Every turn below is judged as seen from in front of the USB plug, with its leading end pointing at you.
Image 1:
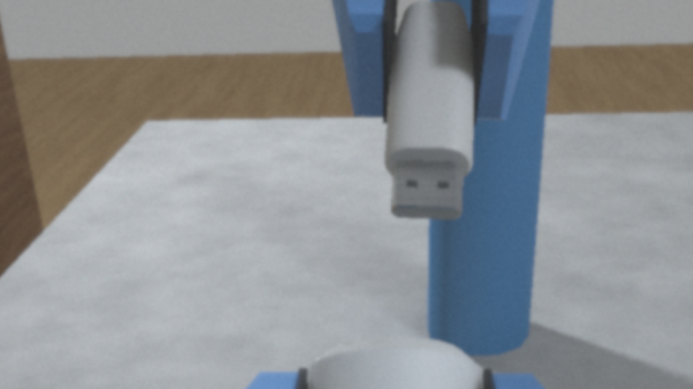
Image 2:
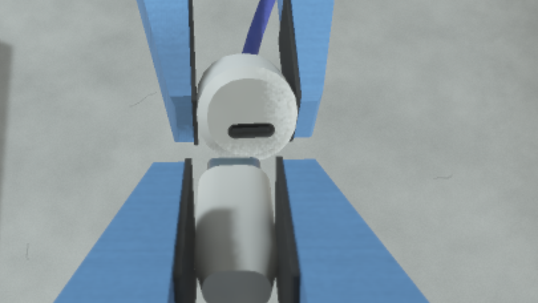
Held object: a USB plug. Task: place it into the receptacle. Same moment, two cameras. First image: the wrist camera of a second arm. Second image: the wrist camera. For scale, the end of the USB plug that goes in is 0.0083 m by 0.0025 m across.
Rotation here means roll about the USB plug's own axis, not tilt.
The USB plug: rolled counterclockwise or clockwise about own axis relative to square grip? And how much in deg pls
0 degrees
